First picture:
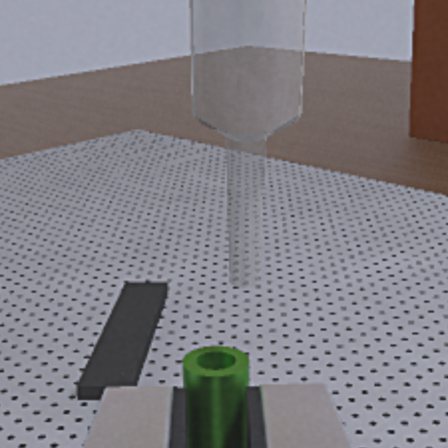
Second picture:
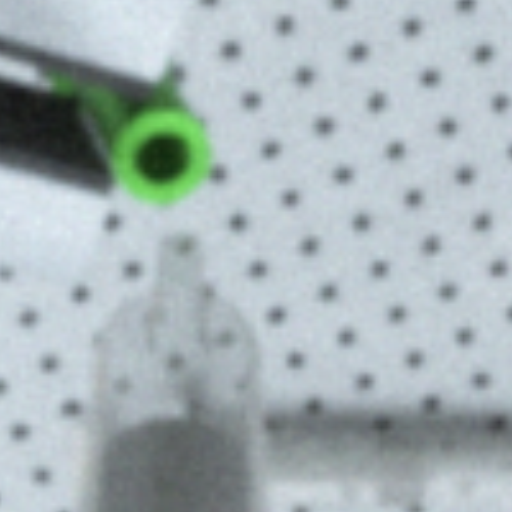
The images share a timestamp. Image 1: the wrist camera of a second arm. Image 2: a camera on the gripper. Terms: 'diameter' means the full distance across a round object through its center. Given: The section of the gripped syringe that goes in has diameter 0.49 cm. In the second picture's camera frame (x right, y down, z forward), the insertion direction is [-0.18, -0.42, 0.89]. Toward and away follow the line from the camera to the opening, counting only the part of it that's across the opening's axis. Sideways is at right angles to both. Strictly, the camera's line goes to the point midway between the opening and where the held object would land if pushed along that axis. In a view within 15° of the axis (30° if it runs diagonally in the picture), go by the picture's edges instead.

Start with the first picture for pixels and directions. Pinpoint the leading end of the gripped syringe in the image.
[244, 279]
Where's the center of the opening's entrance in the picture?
[215, 360]
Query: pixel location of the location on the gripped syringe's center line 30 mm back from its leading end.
[247, 64]
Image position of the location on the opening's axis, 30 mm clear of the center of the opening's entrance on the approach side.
[212, 144]
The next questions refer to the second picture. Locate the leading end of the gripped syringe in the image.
[180, 250]
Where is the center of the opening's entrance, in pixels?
[163, 158]
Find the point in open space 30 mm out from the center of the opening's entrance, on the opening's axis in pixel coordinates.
[240, 301]
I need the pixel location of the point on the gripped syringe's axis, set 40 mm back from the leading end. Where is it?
[175, 448]
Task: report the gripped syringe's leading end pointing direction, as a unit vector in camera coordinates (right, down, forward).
[0.04, -0.35, 0.94]
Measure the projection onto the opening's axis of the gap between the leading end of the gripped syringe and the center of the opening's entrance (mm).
11 mm
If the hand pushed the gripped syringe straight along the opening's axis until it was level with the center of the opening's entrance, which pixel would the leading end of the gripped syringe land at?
[154, 198]
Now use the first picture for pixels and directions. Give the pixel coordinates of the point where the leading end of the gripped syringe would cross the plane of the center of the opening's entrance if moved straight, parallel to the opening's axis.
[244, 357]
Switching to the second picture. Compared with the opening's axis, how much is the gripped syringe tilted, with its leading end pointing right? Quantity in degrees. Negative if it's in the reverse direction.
10
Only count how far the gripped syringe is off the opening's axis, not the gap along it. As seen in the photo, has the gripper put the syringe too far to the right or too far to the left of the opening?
It has put it too far to the left.
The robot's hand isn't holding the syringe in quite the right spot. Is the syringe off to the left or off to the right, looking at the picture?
It's off to the left.
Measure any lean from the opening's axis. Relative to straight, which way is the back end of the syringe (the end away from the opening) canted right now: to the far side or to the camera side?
Camera side
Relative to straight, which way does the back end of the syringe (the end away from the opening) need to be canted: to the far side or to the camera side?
Far side
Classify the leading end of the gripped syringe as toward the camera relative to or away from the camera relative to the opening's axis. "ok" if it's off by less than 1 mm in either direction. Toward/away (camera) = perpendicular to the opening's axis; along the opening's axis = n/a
Away
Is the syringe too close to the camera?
No.
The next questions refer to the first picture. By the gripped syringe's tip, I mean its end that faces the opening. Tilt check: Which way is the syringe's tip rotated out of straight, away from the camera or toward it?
The tip is rotated 14° away from the camera.
